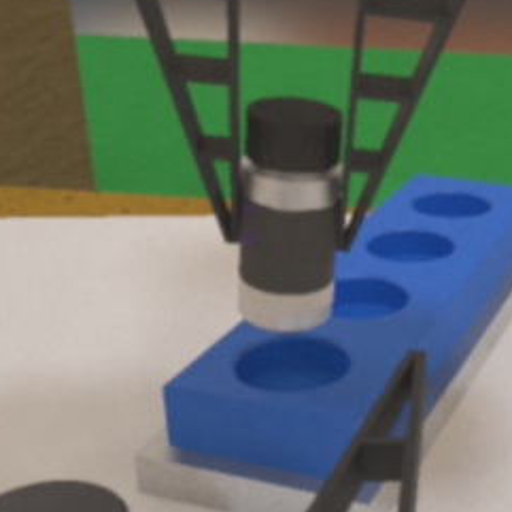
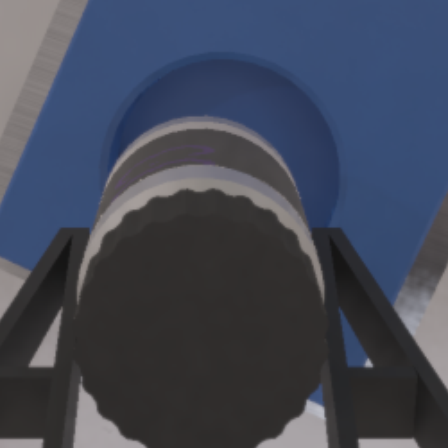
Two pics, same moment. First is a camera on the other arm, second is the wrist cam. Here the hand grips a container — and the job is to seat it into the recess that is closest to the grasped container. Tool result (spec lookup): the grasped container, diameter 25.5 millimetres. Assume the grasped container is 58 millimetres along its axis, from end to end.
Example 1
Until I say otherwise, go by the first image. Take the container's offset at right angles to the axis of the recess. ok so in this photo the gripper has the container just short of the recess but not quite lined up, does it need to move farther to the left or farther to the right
farther to the right

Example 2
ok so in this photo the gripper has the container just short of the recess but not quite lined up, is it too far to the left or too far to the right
too far to the left

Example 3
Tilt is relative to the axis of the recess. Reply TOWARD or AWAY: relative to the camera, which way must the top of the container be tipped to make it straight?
AWAY

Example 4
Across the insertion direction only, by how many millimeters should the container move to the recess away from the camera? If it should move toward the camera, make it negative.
+2.2 mm

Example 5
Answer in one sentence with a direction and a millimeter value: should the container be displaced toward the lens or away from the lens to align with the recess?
It should be displaced 2.2 mm away from the lens.

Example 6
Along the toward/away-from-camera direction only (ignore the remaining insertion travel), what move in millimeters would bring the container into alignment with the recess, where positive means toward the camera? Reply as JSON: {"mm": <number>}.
{"mm": -2.2}

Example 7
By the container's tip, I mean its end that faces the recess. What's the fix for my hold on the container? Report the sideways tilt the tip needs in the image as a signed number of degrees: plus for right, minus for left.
5°

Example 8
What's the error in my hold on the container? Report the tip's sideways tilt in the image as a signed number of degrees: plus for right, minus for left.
-5°
